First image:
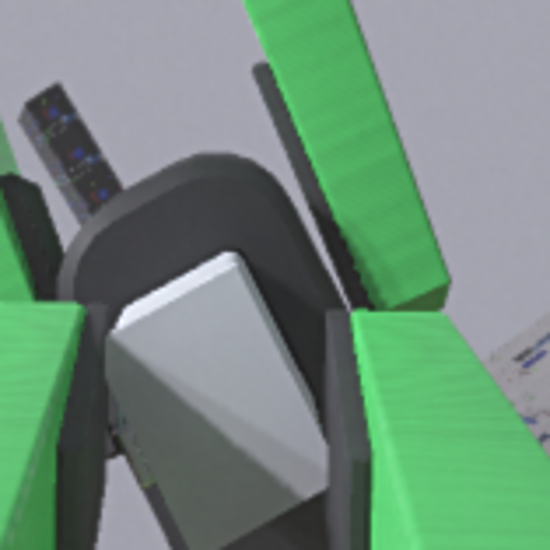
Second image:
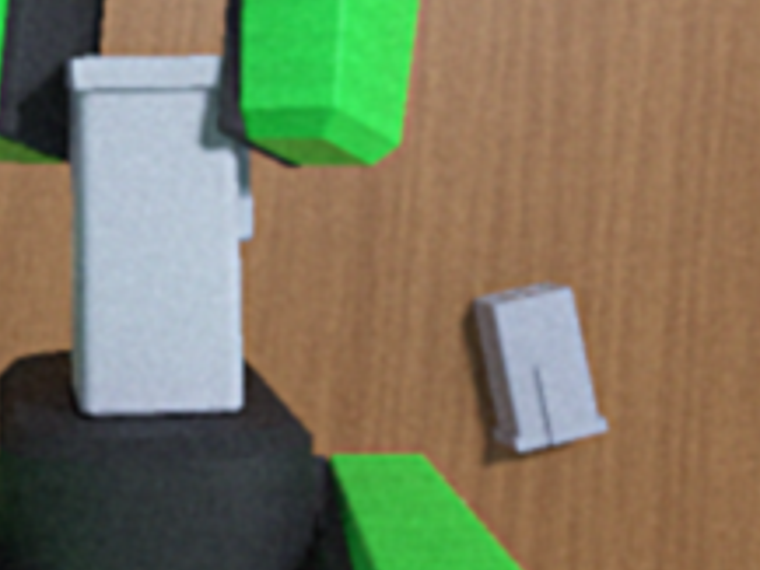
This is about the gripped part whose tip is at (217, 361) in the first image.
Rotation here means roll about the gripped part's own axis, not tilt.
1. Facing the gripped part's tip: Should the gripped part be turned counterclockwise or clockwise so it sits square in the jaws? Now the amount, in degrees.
Counterclockwise, 29°
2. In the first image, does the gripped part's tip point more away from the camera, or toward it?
Away
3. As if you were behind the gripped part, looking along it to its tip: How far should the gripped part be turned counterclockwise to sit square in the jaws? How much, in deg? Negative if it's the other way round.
-29
